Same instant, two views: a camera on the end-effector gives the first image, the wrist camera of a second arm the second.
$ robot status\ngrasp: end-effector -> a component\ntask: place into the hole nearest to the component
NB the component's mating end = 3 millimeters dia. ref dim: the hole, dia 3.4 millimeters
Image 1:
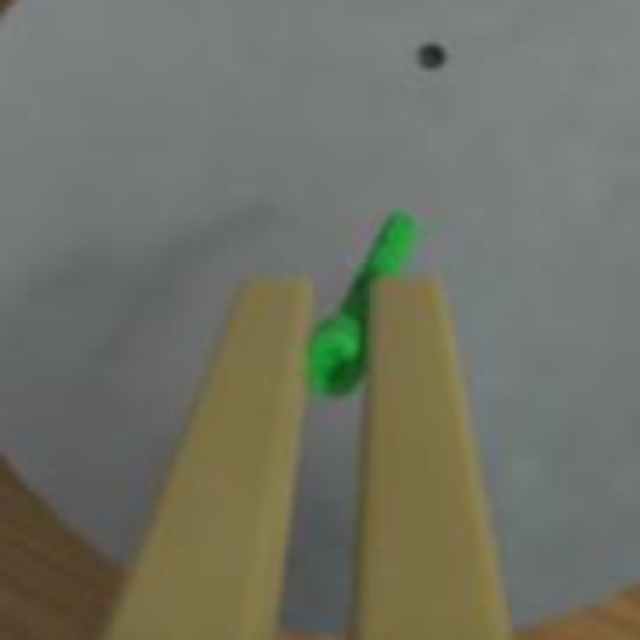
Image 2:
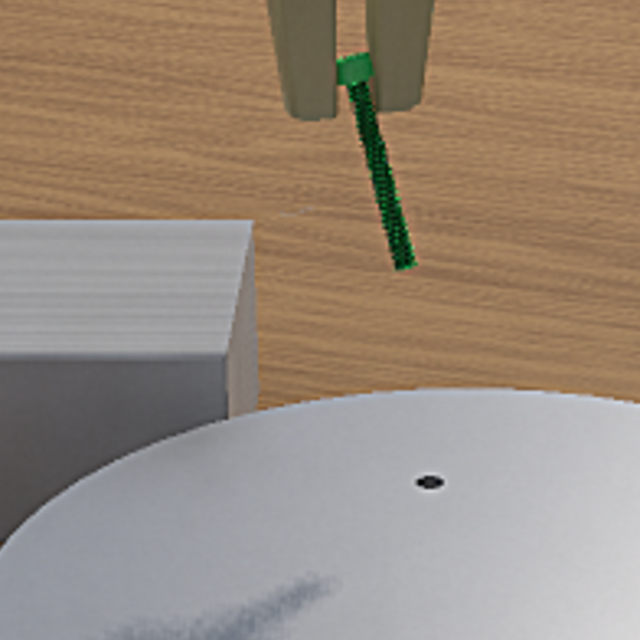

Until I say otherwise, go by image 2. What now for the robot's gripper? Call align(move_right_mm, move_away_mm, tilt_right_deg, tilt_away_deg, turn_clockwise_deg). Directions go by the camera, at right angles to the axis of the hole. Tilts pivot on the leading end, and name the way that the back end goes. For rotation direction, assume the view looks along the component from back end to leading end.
align(2.5, 0.9, 14, -13, 0)

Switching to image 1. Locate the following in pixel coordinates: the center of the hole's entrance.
(431, 57)

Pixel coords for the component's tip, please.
(401, 226)

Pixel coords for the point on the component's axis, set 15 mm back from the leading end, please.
(364, 300)

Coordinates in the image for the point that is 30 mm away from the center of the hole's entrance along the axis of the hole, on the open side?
(429, 236)

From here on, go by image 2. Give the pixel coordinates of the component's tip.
(406, 267)

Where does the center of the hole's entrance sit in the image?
(429, 482)

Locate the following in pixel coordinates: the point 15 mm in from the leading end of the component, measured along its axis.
(373, 144)

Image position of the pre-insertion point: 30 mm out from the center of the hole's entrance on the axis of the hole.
(427, 253)

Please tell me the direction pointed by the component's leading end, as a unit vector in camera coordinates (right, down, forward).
[0.26, 0.95, 0.15]

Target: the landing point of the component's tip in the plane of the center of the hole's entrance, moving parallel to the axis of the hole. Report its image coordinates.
(409, 485)

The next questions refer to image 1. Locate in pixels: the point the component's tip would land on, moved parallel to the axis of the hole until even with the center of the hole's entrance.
(408, 57)

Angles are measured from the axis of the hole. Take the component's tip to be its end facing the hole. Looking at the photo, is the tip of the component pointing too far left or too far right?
It's pointing too far right.
